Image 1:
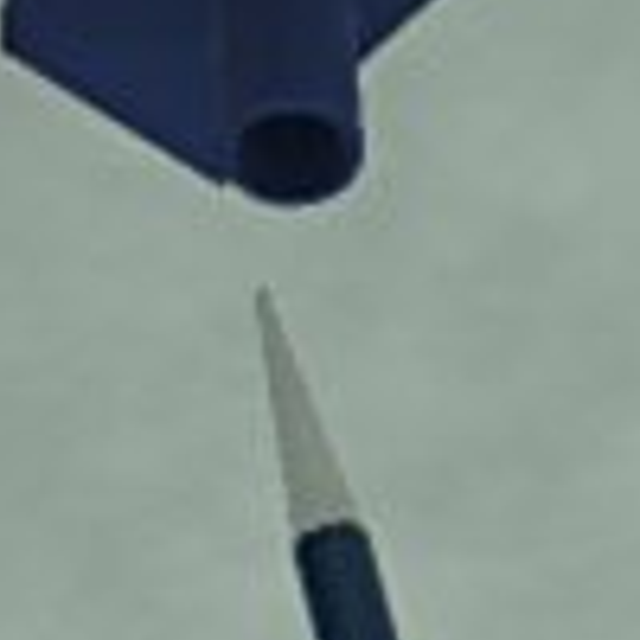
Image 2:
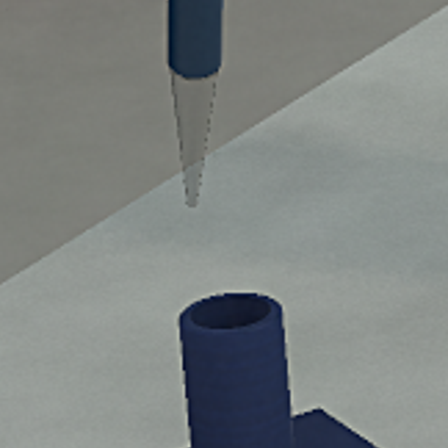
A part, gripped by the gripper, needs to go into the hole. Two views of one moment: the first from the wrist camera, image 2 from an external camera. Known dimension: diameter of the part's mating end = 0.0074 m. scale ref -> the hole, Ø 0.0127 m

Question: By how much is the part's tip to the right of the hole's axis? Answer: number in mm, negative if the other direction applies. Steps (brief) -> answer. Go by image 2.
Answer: Tip at (192, 204), hole at (230, 312)
Gap along the axis ≈ 18.5 mm
Pushed straight in, it lands at (202, 315)
Its miss has a component of 27.8 px to the left
Scale that way ≈ 6.5 px/mm
Offset = 27.8 / 6.5 = 4.3 mm
Answer: -4.3

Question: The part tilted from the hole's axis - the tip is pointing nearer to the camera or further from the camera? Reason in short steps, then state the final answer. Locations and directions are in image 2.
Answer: If it were straight, the part would be seen about 68° from end-on
It's seen about 49° from end-on
Its rear end leans 68 - 49 = 19° nearer to the camera, so its tip points further from the camera
Answer: Further

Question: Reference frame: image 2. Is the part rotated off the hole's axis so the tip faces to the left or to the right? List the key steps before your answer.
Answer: Tip at (192, 204)
30 mm back along its center line: (194, 54)
If it were straight, that would be at (174, 21)
The difference has a component of 17.0 px to the right
At about 6.69 px/mm, that's 17.0 / 6.69 = 2.5 mm
Its rear end leans asin(2.5 / 30) = 5° that way, so its tip points to the left
Answer: Left
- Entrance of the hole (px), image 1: (291, 156)
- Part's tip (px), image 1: (260, 291)
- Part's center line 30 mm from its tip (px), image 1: (333, 554)
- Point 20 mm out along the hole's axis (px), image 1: (299, 290)
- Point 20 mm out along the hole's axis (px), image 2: (219, 193)
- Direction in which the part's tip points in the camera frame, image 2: [-0.10, 0.80, 0.59]
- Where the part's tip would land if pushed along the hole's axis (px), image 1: (256, 167)

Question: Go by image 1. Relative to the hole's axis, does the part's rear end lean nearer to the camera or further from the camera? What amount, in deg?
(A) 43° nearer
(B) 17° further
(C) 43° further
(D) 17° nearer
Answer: B

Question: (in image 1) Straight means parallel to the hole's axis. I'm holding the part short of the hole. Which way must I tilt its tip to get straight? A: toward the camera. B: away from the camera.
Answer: B
